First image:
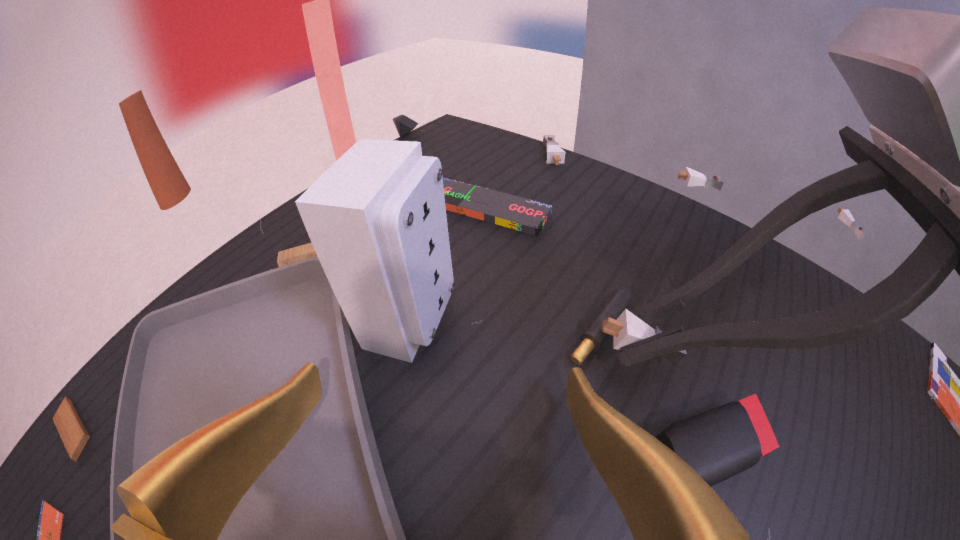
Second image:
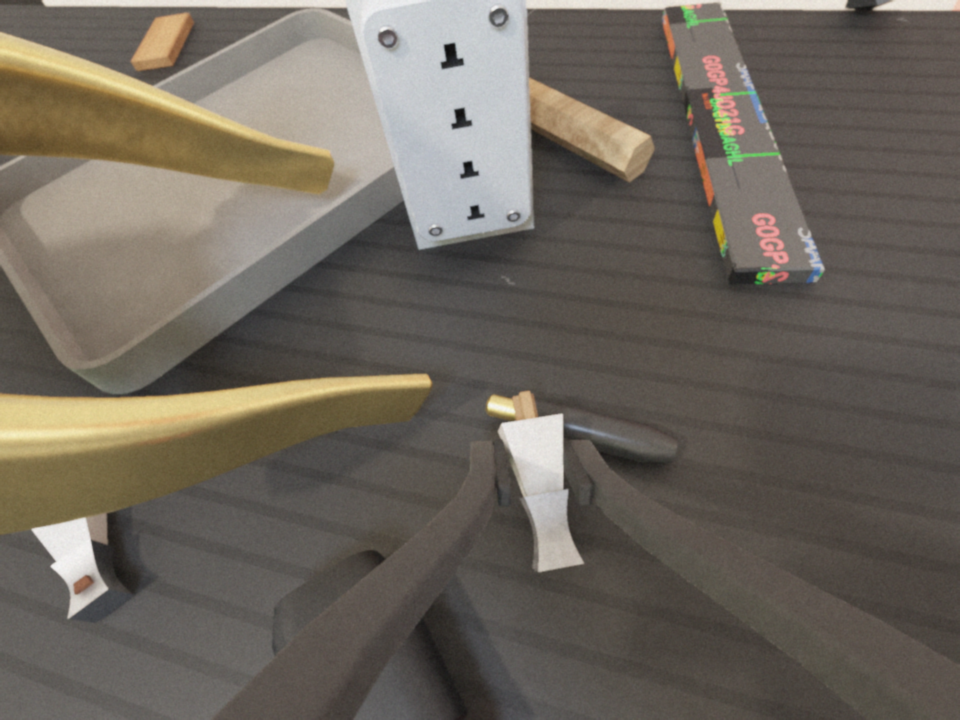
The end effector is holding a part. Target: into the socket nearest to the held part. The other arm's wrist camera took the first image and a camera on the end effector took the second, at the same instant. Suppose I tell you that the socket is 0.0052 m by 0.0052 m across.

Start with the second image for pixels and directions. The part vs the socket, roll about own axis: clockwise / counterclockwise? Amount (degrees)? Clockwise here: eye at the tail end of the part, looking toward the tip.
6 degrees clockwise

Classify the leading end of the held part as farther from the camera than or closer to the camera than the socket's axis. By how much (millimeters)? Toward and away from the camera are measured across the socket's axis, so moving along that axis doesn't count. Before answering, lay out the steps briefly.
The second image: tip at (523, 394), socket at (475, 212)
The first image: tip at (605, 323), socket at (440, 302)
Let g be the gap along the axis, d the offset away from the second image's camera, and s the offset to the right in the second image
s ≈ 2.6 mm
In the second image it looks 39.7 mm out along the axis: 0.66 g + 0.75 d - 0.01 s = 39.7
In the first image it looks 60.5 mm out along the axis: 0.96 g + 0.24 d + 0.16 s = 60.5
Solving: g = 63.3 mm, d = -2.7 mm
Final answer: 2.7 mm closer

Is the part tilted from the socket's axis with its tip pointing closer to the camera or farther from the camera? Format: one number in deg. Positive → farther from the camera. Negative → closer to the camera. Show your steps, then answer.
If it were straight, the part would be seen about 62° from end-on
It's seen about 78° from end-on
Its tail end leans 78 - 62 = 16° farther from the camera, so its tip points closer to the camera
Final answer: -16

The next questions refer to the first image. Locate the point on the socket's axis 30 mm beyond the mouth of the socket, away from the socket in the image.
(516, 317)

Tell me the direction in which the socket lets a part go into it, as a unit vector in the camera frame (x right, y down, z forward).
[-0.96, -0.17, 0.20]

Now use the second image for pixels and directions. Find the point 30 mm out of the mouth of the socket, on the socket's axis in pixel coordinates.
(490, 290)

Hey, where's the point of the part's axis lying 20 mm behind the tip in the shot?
(541, 486)

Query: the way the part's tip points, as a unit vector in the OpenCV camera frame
[-0.17, -0.95, 0.28]

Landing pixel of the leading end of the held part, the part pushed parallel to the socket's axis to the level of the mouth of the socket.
(482, 202)

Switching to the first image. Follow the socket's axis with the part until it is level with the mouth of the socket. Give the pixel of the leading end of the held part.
(441, 292)
